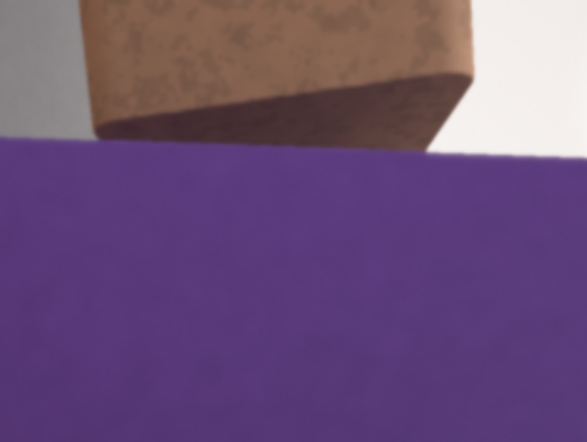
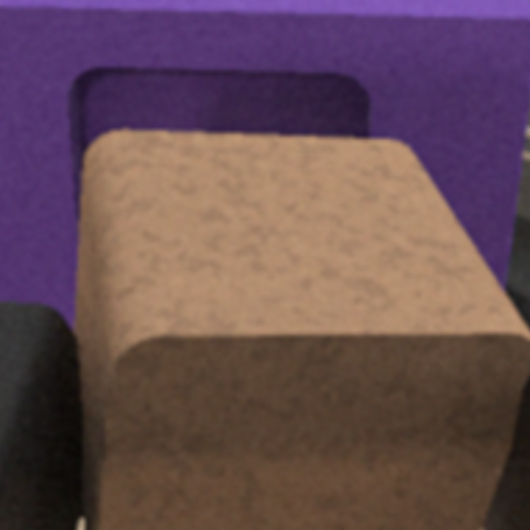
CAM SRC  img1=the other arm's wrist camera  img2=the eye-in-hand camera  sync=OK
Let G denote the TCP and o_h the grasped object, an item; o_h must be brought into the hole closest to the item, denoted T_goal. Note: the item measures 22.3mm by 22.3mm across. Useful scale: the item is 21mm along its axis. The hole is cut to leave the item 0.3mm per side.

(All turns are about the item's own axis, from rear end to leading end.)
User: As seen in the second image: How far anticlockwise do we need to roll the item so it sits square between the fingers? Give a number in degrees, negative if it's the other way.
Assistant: +8
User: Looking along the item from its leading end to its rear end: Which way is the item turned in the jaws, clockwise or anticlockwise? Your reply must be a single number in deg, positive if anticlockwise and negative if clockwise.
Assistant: +8
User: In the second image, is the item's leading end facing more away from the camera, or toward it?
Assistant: away
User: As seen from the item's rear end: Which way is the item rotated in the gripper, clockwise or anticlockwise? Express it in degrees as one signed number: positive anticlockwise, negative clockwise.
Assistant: -8
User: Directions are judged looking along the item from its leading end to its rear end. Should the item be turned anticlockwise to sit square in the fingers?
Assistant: no
